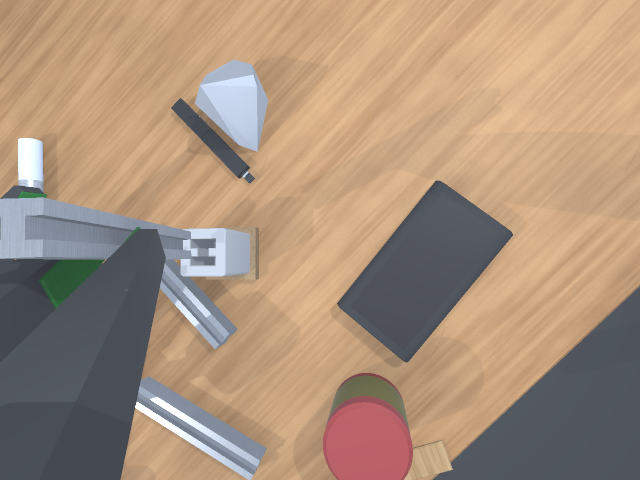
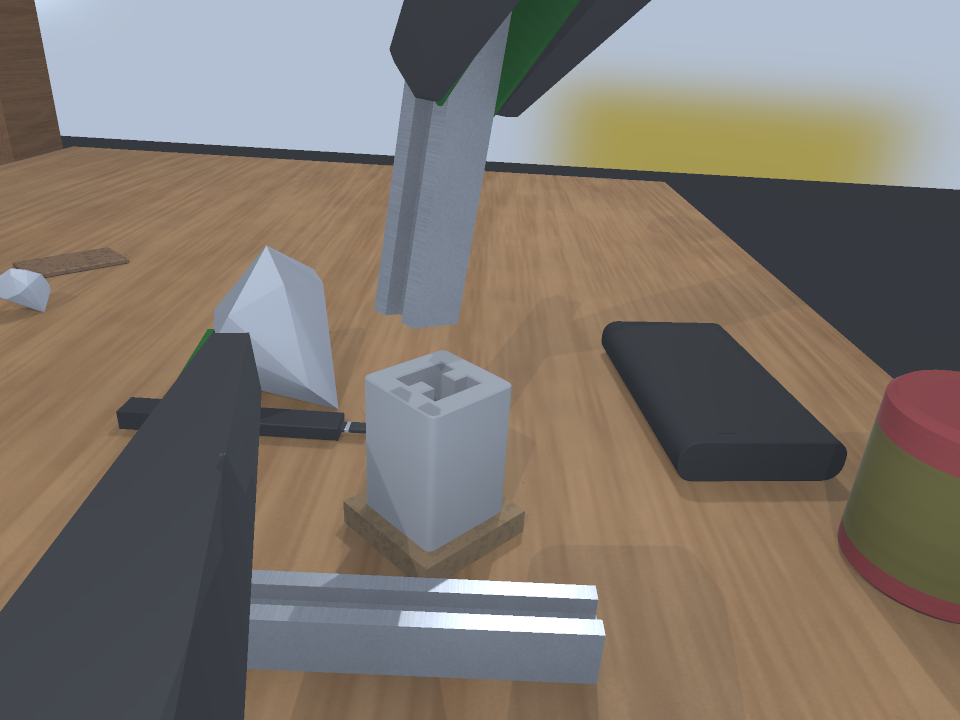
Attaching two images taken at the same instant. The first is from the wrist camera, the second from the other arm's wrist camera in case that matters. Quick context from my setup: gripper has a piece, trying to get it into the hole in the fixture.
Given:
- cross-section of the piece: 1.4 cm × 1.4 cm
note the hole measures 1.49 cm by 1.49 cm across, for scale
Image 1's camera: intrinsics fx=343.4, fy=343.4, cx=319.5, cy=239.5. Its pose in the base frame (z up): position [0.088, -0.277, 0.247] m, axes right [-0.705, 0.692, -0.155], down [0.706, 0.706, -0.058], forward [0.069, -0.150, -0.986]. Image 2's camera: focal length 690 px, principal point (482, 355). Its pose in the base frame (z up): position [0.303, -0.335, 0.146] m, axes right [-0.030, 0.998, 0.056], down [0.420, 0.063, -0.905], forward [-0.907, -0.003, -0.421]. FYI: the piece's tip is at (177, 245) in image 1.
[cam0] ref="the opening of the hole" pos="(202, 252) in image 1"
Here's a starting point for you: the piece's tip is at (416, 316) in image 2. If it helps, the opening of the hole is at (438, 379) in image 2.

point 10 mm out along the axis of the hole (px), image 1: (193, 251)
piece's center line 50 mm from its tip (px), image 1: (122, 239)
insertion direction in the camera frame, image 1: [0.15, 0.06, 0.99]
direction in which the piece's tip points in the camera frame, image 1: [-0.01, 0.06, 1.00]
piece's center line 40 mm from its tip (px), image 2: (443, 140)
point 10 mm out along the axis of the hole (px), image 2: (439, 342)
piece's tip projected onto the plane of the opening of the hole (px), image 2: (415, 381)
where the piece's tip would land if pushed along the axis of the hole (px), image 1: (194, 246)

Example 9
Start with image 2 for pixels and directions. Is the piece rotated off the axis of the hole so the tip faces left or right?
left

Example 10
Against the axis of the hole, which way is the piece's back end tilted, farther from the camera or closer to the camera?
farther

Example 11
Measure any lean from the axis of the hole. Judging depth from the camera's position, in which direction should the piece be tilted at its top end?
Toward the camera's position

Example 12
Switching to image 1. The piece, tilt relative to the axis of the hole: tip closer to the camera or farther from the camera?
farther

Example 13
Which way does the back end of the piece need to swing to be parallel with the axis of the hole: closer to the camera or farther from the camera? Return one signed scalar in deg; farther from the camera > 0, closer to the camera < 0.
9.6
